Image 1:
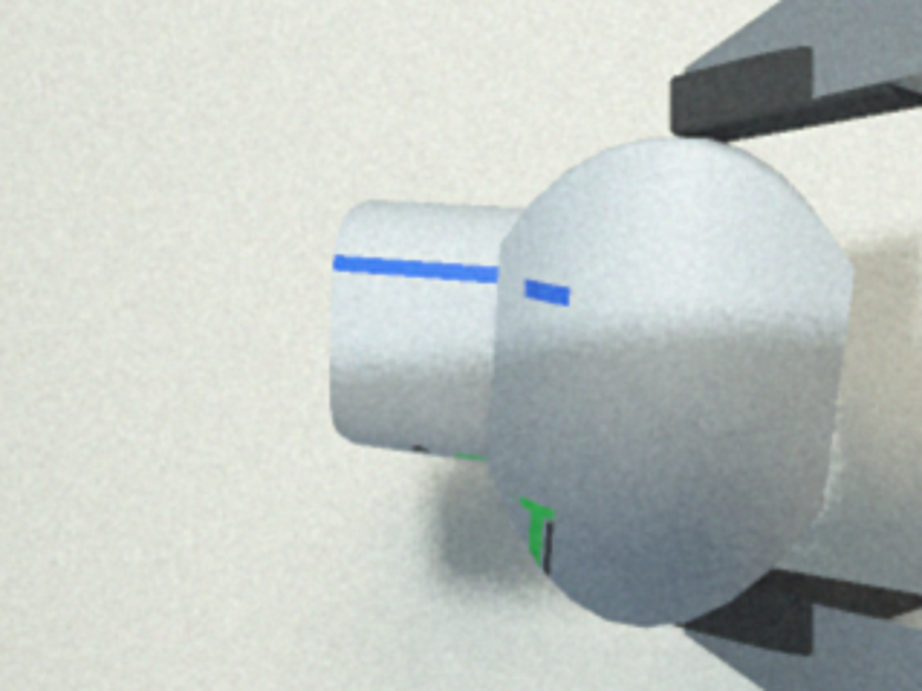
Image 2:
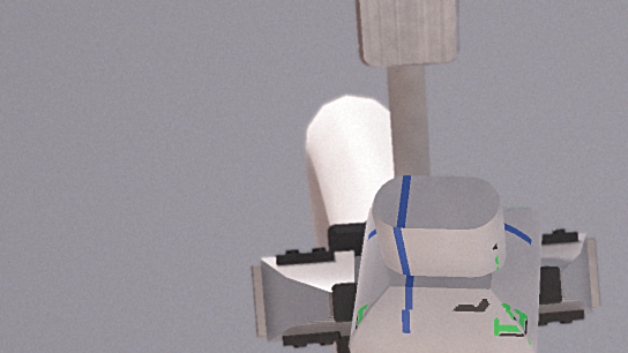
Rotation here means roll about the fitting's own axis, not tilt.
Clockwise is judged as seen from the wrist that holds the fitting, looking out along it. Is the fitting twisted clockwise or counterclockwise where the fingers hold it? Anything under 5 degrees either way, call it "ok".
Counterclockwise
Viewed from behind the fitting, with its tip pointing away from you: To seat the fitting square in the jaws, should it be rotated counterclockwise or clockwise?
Clockwise
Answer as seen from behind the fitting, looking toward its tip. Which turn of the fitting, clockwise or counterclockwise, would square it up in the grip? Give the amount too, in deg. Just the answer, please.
11 degrees clockwise
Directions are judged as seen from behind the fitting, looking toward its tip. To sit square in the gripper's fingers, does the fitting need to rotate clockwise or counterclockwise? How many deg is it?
11 degrees clockwise
